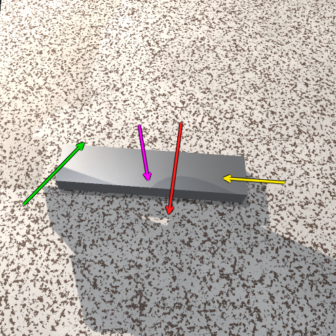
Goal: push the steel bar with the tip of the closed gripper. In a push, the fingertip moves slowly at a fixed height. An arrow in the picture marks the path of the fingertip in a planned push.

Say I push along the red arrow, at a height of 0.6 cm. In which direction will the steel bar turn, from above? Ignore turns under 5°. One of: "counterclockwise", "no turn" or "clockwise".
clockwise
